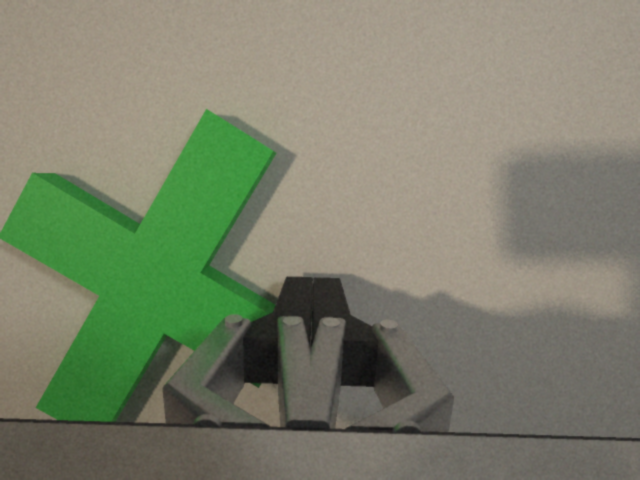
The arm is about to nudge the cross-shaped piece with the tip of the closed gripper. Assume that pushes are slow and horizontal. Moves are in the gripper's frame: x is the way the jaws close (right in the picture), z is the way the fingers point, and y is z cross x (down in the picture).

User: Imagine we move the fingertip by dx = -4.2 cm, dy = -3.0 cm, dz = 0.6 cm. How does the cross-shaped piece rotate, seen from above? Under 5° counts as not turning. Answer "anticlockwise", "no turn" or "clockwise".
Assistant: anticlockwise

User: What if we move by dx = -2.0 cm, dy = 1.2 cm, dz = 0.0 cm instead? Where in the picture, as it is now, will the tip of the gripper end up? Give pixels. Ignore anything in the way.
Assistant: [255, 324]

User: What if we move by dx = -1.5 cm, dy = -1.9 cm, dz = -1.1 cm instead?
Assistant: [264, 253]
